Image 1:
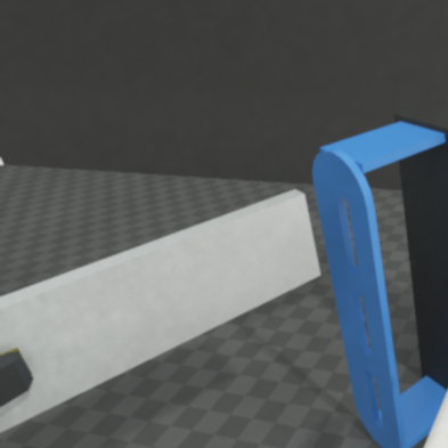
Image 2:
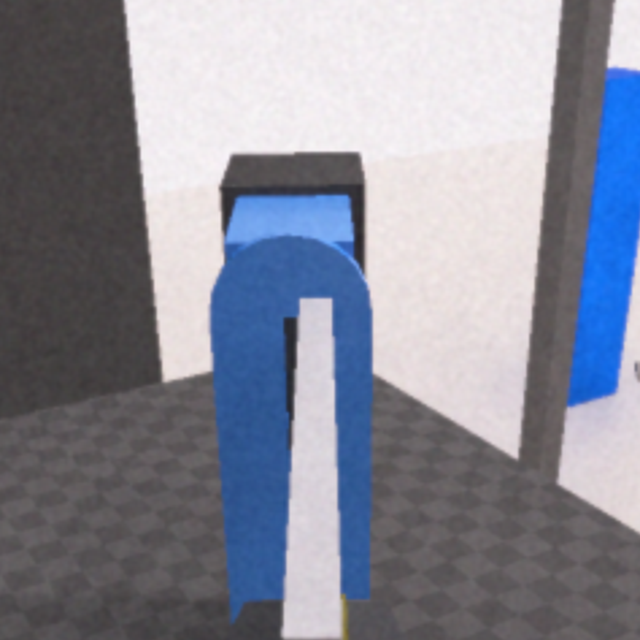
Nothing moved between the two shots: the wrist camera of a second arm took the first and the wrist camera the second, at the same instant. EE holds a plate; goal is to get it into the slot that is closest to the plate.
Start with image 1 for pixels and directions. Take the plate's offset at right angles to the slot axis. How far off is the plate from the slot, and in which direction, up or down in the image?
6 mm up
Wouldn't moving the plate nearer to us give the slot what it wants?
No
